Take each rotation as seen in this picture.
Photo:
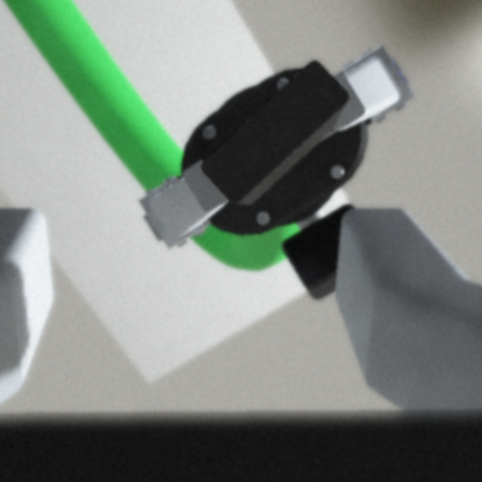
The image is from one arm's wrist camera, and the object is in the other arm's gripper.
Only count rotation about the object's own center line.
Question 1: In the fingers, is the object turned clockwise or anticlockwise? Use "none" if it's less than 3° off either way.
Anticlockwise
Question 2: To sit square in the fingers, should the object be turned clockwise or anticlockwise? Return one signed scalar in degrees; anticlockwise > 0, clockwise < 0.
-11
